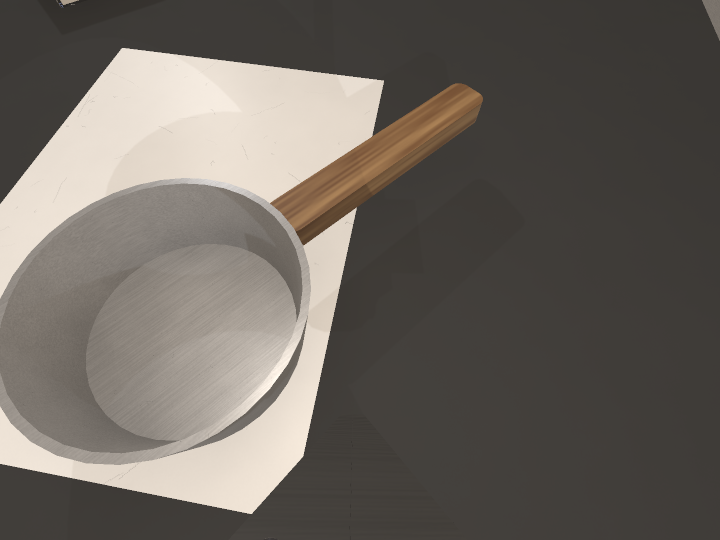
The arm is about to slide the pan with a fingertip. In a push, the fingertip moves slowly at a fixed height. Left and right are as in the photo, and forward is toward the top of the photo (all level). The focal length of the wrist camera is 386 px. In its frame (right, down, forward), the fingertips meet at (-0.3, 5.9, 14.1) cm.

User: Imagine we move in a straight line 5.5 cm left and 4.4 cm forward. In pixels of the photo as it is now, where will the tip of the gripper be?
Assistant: (222, 318)

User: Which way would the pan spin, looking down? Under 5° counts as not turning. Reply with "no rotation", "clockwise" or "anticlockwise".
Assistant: no rotation

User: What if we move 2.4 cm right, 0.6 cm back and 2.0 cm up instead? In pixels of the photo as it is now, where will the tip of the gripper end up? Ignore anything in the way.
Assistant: (428, 445)

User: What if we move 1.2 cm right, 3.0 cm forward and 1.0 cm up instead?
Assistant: (383, 344)

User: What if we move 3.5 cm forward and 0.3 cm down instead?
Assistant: (353, 340)

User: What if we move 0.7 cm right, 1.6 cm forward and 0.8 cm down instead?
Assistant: (370, 391)

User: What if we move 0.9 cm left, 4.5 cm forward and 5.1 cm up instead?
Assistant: (323, 253)

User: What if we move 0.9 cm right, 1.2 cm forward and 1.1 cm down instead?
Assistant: (374, 403)
